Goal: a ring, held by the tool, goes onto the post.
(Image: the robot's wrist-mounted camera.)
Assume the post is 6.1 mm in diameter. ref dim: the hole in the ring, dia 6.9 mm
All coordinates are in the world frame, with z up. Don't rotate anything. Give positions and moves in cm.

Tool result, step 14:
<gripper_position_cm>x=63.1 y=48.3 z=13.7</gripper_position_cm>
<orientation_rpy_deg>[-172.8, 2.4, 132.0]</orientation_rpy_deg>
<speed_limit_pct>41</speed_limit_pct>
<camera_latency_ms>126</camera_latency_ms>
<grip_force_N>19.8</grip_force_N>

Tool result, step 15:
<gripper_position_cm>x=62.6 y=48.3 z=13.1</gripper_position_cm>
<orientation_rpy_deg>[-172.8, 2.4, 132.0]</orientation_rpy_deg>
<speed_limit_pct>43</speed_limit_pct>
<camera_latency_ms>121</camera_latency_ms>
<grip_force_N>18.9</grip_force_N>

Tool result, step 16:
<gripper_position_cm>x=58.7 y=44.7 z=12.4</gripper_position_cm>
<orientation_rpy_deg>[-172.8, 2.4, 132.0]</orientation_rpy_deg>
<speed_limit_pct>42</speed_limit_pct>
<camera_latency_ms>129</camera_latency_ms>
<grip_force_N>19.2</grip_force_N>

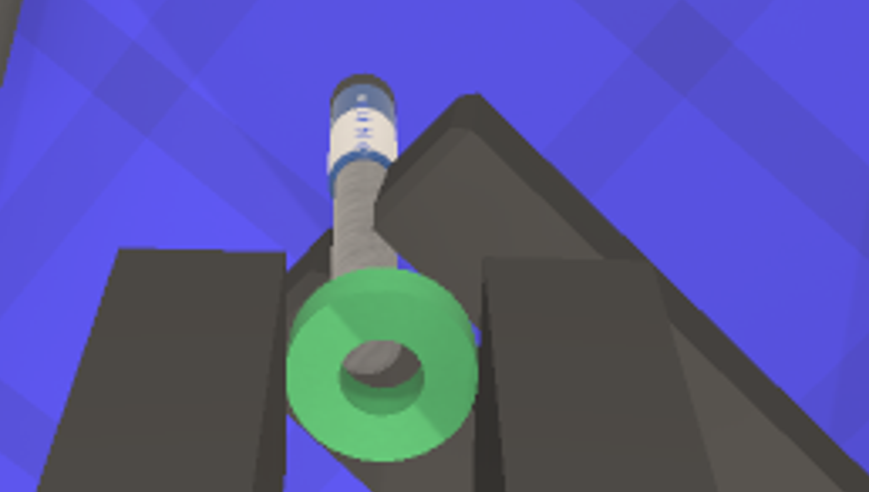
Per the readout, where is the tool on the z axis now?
12.4
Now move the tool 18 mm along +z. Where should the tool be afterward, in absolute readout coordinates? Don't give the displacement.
x=58.7 y=44.7 z=14.2
